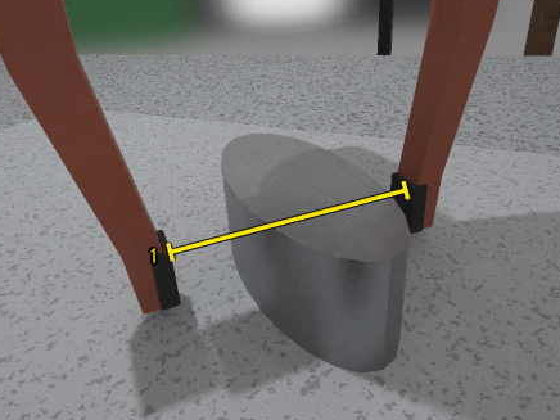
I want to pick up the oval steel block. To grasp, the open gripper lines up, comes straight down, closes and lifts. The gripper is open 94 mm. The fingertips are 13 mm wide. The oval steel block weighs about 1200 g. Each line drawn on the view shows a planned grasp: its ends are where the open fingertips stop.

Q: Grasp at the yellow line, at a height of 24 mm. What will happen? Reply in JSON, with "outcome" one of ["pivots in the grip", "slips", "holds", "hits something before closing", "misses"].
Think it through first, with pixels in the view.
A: Open fingertips: (170, 252) and (405, 190)
Way in: clear.
The fingers overlap it by 16 mm from their tips.
Width at the pads: 46 mm
Once gripped, the pads press on it head-on.
Weight: about 1200 g
Center of mass: (300, 227), 0 mm horizontally from the middle of where it's gripped
The pads can hold that.
Answer: {"outcome": "holds"}
